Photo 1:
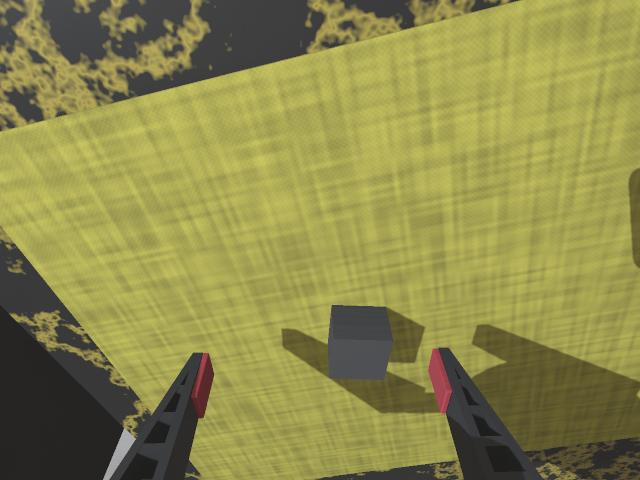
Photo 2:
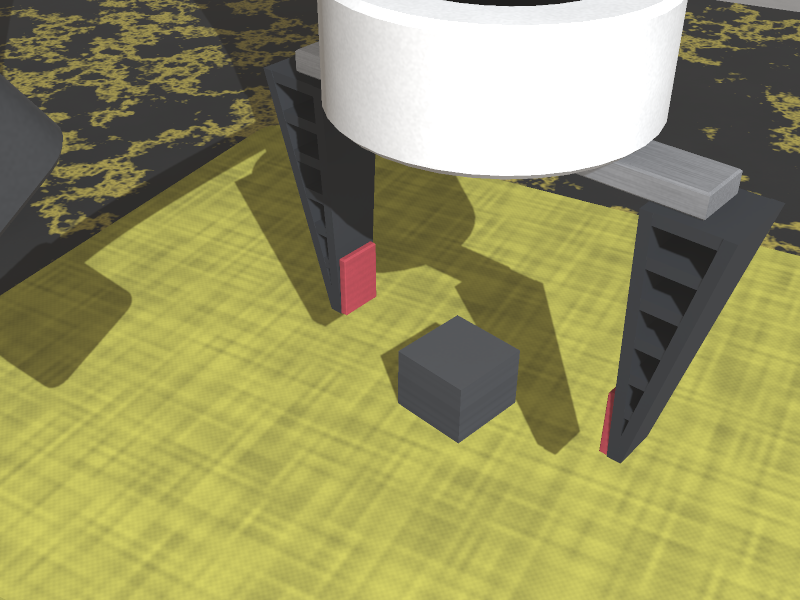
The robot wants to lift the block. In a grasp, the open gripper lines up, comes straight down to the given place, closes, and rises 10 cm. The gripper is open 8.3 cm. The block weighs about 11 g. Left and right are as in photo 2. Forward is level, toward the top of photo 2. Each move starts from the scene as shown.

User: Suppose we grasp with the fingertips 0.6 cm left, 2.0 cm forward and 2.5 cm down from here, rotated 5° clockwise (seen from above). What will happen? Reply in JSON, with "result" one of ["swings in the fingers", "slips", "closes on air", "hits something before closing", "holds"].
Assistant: {"result": "holds"}

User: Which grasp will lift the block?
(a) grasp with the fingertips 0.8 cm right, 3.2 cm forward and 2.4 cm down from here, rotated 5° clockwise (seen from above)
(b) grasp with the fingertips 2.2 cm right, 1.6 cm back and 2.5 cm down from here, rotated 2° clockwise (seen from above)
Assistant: (a)

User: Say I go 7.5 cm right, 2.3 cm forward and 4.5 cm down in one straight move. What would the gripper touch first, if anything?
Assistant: The block

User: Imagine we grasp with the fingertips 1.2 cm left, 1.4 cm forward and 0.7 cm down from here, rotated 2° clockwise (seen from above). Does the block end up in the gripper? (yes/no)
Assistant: no

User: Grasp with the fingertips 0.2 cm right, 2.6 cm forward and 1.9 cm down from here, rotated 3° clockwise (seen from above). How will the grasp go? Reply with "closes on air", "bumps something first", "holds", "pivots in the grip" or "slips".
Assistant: holds

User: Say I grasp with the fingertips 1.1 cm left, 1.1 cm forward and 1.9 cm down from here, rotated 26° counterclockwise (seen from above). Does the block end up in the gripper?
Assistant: No.
